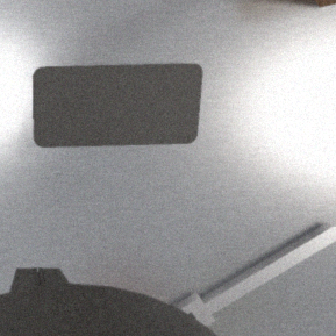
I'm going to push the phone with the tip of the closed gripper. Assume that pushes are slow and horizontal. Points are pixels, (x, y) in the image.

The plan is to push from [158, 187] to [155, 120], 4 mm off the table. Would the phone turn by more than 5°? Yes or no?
Yes

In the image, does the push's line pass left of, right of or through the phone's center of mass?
Right of it

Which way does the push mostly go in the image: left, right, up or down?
up
